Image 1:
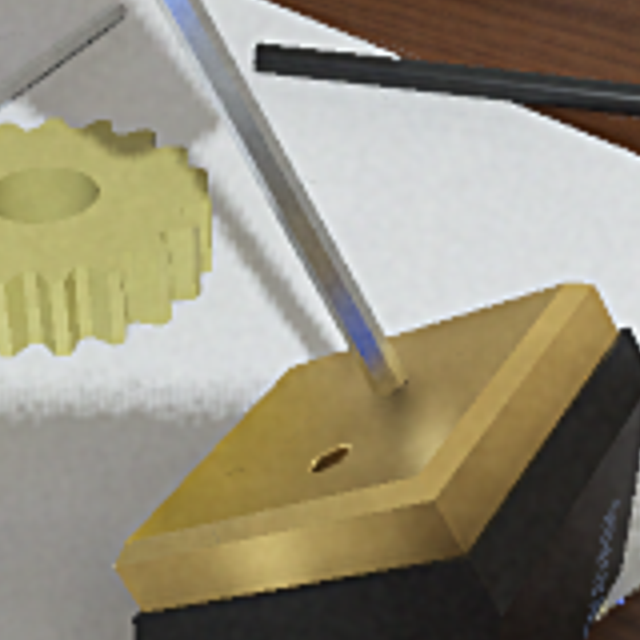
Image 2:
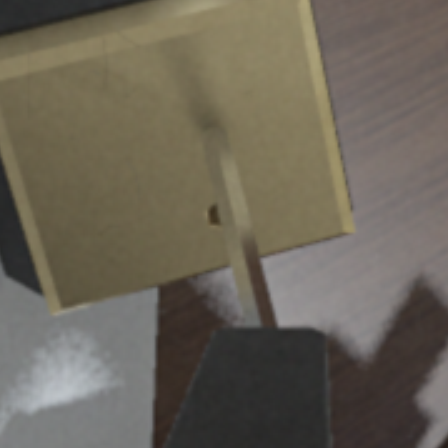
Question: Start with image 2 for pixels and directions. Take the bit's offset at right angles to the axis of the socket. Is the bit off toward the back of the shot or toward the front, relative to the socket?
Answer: Toward the front

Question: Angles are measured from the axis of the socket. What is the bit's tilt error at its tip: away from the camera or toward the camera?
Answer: The tip is off by 2.3° away from the camera.
